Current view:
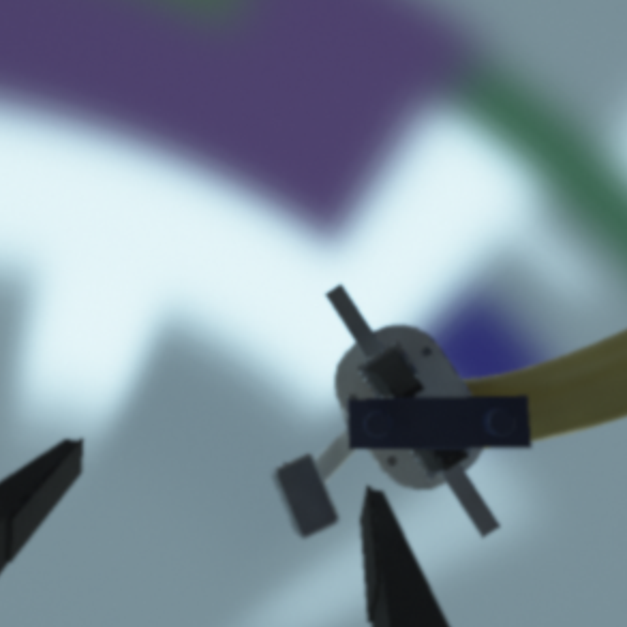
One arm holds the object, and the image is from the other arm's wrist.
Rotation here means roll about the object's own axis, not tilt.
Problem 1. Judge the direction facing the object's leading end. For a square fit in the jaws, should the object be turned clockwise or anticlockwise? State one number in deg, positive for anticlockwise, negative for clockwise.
31
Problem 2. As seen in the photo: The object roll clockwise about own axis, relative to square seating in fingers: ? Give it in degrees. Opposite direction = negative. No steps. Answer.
31
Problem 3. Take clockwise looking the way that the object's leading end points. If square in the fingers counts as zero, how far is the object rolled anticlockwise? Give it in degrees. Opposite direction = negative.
31
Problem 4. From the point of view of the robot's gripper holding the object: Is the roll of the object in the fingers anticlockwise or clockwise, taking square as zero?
Anticlockwise
